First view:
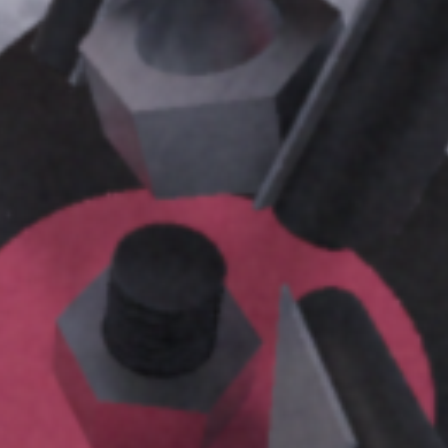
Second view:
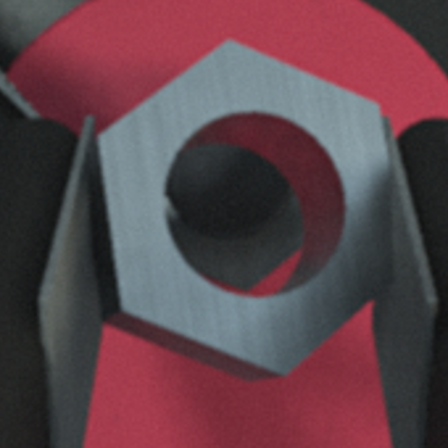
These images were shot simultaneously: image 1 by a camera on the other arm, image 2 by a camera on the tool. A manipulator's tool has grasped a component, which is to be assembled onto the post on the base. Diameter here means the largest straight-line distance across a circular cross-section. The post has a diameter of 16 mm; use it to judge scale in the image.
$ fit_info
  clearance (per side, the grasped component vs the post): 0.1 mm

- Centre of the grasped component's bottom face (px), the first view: (224, 121)
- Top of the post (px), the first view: (169, 263)
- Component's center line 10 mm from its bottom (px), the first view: (211, 55)
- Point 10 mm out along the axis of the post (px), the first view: (176, 211)
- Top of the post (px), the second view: (228, 168)
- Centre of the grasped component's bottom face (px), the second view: (222, 226)
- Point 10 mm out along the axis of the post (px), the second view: (228, 165)
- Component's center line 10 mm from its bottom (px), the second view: (246, 209)
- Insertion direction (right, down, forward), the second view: [0.00, 0.12, 0.99]
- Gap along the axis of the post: 21.4 mm
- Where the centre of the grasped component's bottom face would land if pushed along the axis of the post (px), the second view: (224, 224)
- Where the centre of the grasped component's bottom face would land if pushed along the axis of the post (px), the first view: (202, 240)

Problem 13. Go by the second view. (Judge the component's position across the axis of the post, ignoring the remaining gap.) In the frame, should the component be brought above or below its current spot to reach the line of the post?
Above

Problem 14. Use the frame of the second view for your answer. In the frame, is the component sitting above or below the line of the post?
Below

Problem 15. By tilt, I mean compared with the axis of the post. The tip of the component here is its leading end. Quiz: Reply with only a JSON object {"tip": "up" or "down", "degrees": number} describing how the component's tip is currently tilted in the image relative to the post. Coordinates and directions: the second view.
{"tip": "down", "degrees": 8.9}

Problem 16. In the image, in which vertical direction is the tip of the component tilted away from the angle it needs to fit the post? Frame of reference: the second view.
Down

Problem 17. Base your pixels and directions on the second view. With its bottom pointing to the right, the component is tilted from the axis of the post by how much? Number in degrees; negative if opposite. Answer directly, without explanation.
-13.0

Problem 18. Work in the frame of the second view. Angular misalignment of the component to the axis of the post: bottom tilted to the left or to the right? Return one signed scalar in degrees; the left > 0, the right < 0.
13.0

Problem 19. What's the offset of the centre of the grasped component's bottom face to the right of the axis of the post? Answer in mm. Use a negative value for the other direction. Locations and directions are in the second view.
-0.5

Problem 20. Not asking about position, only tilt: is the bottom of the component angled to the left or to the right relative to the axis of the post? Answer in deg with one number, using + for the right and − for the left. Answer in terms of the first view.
15.9

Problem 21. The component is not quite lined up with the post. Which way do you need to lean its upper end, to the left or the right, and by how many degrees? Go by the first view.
To the right, 15.9°

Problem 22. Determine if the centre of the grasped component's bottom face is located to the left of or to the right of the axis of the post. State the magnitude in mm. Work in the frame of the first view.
Right, 3.9 mm

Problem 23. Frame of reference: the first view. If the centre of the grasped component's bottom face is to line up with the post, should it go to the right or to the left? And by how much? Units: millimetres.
Left, 3.9 mm
